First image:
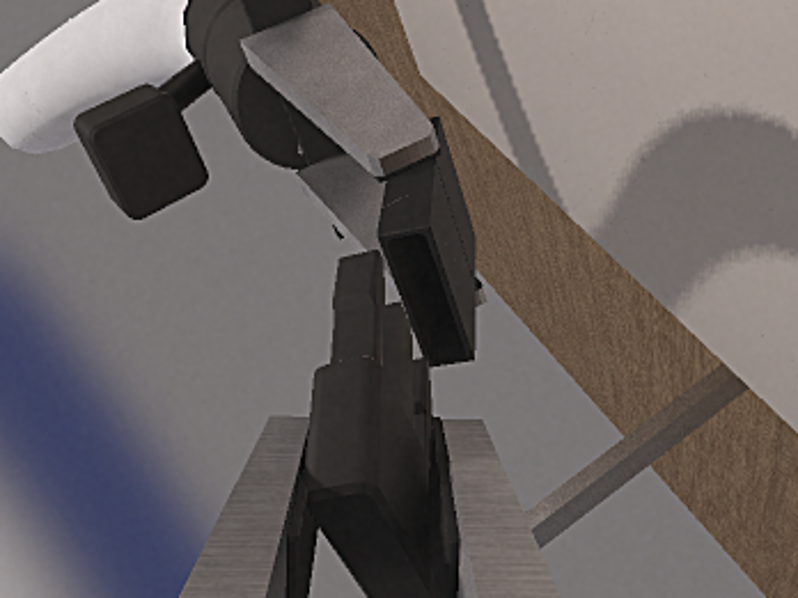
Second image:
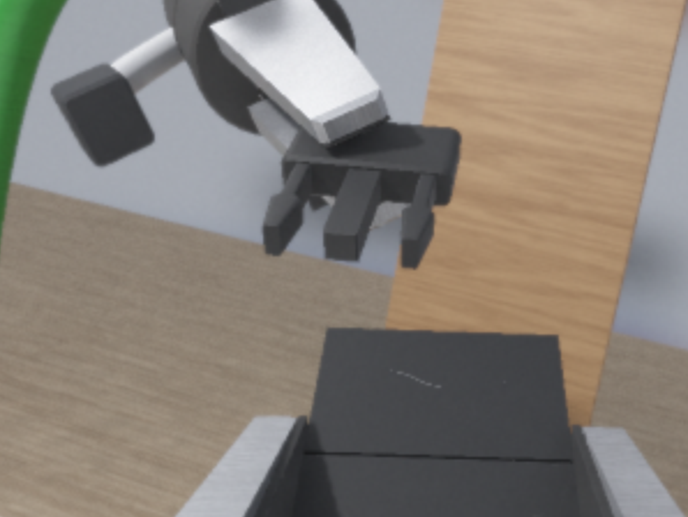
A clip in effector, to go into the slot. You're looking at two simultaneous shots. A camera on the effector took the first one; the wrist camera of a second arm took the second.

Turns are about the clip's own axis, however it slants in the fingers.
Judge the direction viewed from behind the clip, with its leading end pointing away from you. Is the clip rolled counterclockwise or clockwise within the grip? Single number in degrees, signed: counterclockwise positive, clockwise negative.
19
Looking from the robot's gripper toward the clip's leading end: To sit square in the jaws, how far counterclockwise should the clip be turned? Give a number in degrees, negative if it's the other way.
-19
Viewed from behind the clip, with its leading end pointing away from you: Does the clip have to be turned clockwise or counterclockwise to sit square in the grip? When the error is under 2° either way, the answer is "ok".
clockwise
